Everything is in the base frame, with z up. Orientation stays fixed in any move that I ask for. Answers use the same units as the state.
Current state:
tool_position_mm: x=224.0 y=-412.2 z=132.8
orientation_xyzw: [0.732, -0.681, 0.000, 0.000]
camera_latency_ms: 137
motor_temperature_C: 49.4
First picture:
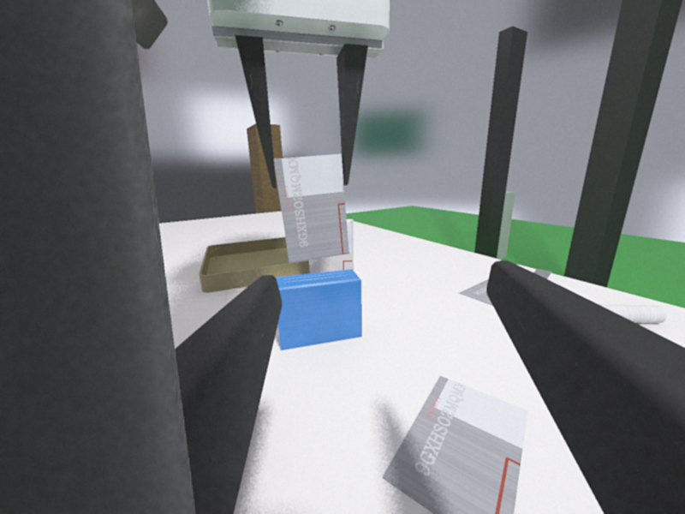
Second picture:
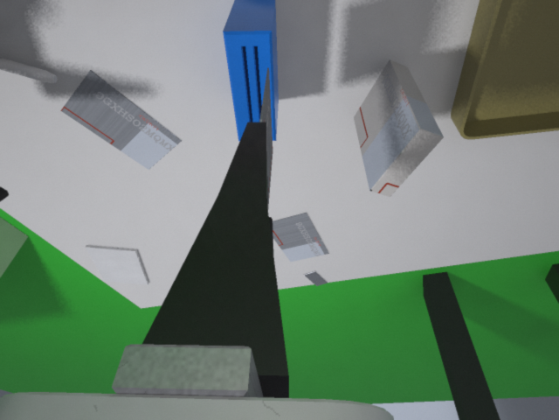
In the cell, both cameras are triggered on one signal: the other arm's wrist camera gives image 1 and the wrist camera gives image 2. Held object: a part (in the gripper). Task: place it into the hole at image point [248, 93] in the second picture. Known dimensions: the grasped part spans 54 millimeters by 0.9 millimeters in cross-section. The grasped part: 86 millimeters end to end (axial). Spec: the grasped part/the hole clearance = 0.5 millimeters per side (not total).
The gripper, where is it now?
x=224.0 y=-412.2 z=132.8
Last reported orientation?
[0.732, -0.681, 0.000, 0.000]
